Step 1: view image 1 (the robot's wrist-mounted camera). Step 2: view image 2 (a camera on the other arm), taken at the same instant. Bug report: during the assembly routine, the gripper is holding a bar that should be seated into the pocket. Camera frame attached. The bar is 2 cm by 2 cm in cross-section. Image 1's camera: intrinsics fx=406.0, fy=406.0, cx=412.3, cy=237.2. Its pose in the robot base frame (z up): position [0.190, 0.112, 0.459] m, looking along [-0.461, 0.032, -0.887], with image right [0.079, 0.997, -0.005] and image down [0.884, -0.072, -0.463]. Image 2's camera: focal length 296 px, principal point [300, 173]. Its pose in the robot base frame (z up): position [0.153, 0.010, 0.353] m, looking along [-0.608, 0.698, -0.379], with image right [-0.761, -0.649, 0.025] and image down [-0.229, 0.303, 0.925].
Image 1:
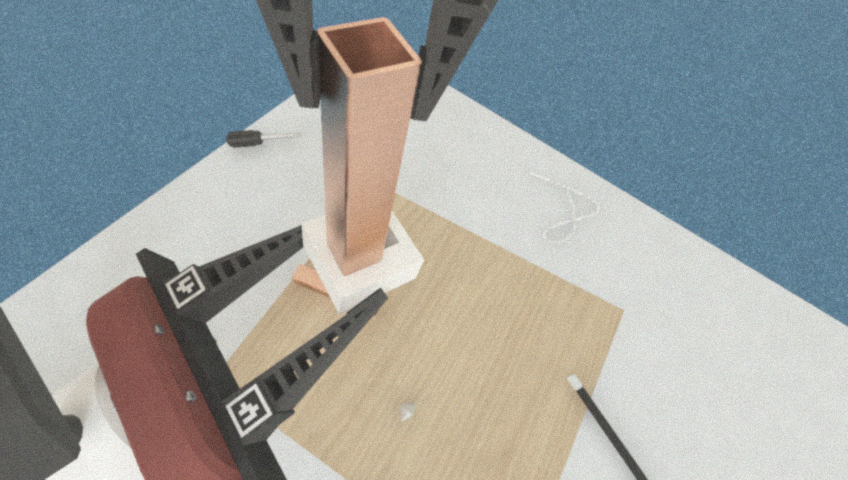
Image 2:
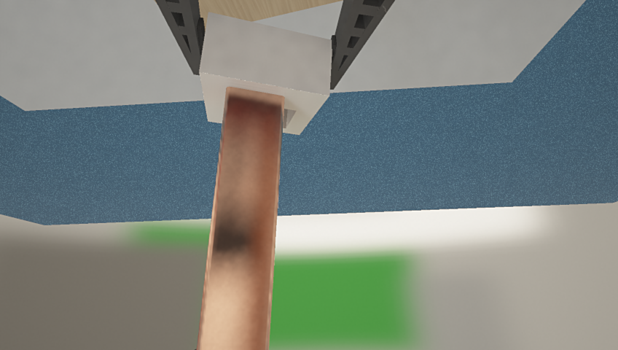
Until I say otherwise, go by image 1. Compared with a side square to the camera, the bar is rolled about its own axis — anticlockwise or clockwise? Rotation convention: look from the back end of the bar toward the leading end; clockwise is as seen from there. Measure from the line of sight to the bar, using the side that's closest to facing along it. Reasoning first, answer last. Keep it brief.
Across its leading end, its midline runs from [334, 259] to [373, 243]
Square to the camera, that would run from [332, 249] to [375, 252]
So it's rolled about 29° anticlockwise
So: anticlockwise

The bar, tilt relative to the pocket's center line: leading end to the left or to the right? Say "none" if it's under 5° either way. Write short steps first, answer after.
Leading end at [354, 251]
50 mm back along its center line: [359, 184]
If it were straight, that would be at [364, 185]
The difference has a component of 5.1 px to the left
At about 2.78 px/mm, that's 5.1 / 2.78 = 1.8 mm
Its back end leans asin(1.8 / 50) = 2° that way, so its leading end points to the right
So: none

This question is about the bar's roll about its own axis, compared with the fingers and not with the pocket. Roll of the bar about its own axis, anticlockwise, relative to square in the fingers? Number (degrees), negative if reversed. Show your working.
Across its leading end, its midline runs from [334, 259] to [373, 243]
Square in the fingers, that would run from [332, 249] to [375, 252]
So it's rolled about 29° anticlockwise
So: 29

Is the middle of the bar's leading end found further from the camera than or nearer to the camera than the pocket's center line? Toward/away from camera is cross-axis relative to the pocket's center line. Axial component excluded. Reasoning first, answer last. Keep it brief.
Image 1: leading end at [354, 251], pocket at [370, 233]
Image 2: leading end at [253, 103], pocket at [265, 116]
Let g be the gap along the axis, d the offset away from image 1's camera, and s the offset to the right in image 1
s ≈ -5.9 mm
In image 1 it looks -9.8 mm out along the axis: 0.53 g + 0.85 d + 0.02 s = -9.8
In image 2 it looks -3.9 mm out along the axis: 0.93 g + 0.24 d + 0.28 s = -3.9
Solving: g = 0.6 mm, d = -11.8 mm
So: nearer

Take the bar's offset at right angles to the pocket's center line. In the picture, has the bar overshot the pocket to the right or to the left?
It has overshot to the left.
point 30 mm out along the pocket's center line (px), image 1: [377, 196]
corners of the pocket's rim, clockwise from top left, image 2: [240, 101], [296, 110], [286, 128], [238, 121]
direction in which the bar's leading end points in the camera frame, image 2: [0.05, -0.97, 0.23]
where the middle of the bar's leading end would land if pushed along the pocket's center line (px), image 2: [253, 102]
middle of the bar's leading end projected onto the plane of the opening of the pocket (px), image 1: [354, 252]

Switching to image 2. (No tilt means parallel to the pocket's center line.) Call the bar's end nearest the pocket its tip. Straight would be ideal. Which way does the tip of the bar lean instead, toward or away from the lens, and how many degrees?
Away from the lens, 2°

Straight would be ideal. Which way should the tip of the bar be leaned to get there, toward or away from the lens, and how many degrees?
Toward the lens, 2°

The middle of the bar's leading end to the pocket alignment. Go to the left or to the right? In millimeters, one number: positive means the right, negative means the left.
5.2

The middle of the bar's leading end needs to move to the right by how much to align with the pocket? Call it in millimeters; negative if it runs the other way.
5.2
